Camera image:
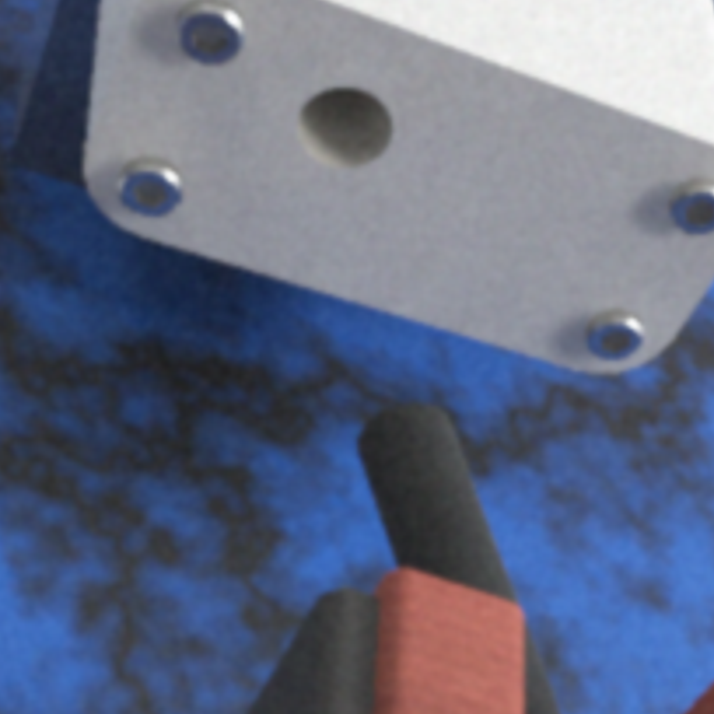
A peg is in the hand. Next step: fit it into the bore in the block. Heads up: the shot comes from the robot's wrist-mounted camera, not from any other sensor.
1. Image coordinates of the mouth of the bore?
[345, 128]

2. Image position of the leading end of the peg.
[403, 437]

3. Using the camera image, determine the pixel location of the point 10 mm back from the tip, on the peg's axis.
[443, 548]

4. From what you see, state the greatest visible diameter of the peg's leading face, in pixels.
97

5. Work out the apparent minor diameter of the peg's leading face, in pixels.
62

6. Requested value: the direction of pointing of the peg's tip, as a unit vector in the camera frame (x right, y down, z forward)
[-0.30, -0.81, 0.51]

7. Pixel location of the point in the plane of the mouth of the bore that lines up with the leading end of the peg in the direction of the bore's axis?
[387, 152]

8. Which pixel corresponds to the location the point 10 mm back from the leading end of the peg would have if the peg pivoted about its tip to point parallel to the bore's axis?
[409, 545]

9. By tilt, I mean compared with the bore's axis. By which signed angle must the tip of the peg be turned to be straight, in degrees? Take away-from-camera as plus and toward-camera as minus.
+4°

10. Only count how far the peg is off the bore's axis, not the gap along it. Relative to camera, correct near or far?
Near

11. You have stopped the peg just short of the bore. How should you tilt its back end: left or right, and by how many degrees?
Left, 13°

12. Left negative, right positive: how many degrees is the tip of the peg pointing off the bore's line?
-13°

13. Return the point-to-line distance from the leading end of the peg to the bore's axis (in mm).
4.0
